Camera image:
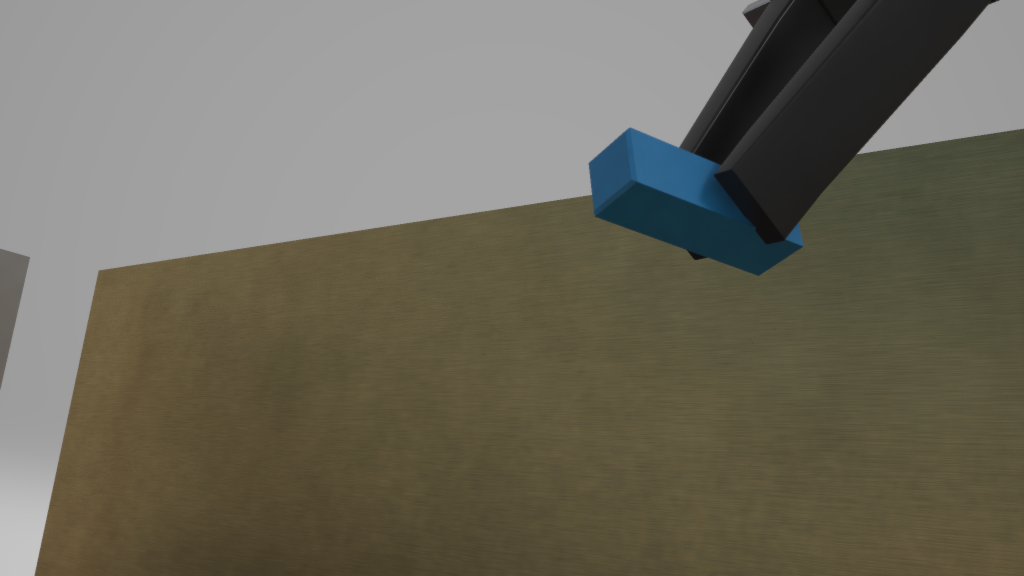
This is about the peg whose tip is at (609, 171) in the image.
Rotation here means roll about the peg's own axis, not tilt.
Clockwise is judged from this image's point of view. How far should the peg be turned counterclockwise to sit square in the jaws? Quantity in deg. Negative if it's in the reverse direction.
-20
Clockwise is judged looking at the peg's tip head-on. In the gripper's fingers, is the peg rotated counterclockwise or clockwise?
Counterclockwise
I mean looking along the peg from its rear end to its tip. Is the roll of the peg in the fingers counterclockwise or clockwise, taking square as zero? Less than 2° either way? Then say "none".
Clockwise
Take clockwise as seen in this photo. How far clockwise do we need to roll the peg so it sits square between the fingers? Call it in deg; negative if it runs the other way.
20
